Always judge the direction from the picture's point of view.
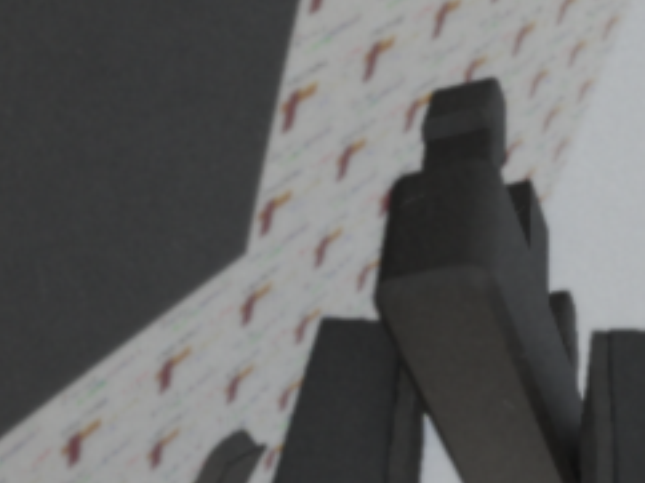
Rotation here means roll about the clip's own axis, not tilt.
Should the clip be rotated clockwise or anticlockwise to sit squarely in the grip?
Clockwise

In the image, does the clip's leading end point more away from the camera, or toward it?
Away

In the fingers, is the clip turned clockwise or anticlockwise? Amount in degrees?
Anticlockwise, 18 degrees
